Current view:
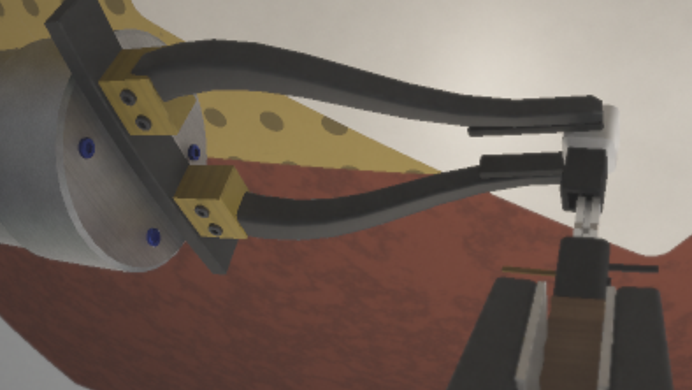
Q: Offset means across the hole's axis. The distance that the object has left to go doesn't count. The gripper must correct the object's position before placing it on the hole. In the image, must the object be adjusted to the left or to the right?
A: To the left
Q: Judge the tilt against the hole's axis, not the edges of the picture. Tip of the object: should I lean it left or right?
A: Right.
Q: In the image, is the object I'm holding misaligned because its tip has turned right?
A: No
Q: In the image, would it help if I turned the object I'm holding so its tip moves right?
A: Yes
